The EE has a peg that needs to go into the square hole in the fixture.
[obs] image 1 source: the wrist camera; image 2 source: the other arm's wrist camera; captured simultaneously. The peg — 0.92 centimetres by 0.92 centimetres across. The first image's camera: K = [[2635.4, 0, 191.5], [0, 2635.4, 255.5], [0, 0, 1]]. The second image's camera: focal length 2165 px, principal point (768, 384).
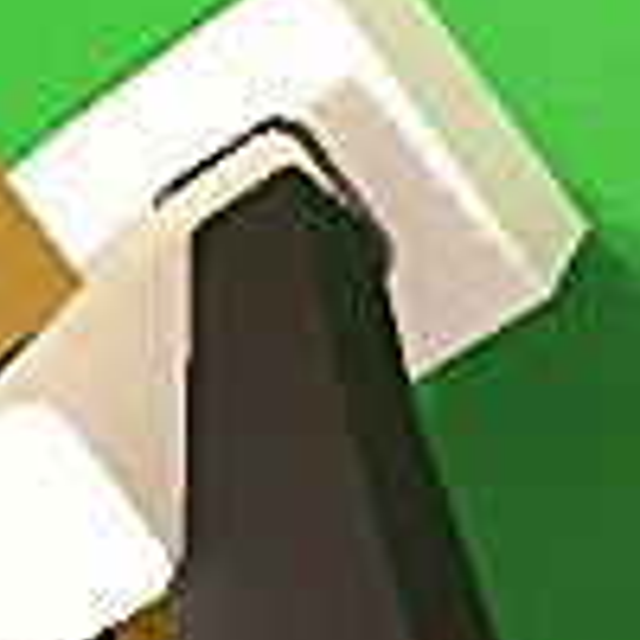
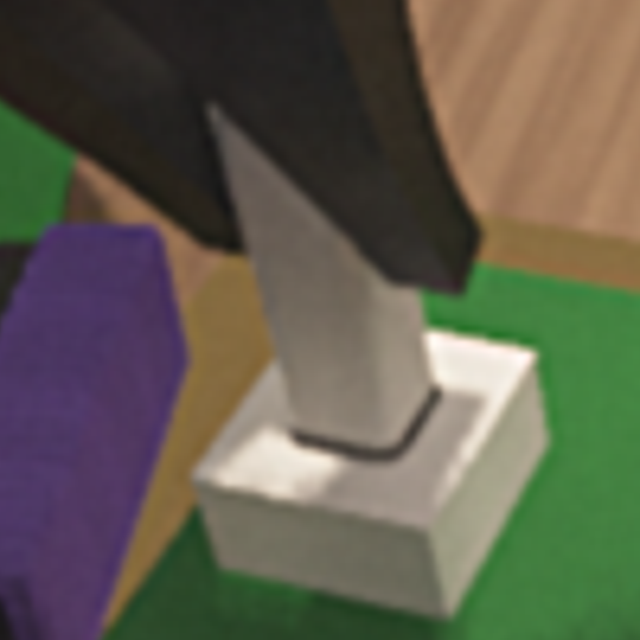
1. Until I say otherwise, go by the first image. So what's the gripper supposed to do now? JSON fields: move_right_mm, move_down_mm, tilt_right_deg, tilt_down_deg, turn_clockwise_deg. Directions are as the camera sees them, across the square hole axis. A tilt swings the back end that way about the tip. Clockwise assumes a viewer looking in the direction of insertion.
{"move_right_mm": -0.2, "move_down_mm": 0.2, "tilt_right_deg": 0, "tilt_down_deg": 0, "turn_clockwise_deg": 0}
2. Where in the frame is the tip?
(266, 242)
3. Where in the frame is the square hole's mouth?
(271, 234)
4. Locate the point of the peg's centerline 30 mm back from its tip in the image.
(58, 498)
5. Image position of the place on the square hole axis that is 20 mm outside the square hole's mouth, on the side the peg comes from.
(144, 388)
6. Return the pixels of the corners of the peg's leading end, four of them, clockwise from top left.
(143, 215), (281, 120), (392, 269), (252, 359)
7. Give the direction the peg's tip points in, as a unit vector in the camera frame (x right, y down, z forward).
[0.30, -0.35, 0.89]
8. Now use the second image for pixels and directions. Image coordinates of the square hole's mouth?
(366, 413)
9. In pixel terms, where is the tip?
(365, 400)
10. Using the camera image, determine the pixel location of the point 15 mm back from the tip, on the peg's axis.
(331, 255)
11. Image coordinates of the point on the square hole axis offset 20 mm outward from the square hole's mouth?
(319, 218)
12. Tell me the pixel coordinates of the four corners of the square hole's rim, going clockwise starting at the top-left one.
(337, 359), (451, 382), (396, 470), (278, 445)
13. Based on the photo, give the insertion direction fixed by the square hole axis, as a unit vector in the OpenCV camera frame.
[0.05, 0.73, 0.68]
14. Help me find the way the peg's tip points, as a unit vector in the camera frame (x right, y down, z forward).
[0.04, 0.73, 0.69]
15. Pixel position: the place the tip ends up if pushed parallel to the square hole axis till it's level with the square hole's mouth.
(368, 413)
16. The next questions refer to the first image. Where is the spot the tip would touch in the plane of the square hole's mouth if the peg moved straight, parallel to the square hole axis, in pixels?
(275, 231)
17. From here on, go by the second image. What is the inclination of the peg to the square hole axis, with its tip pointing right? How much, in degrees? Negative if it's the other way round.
0
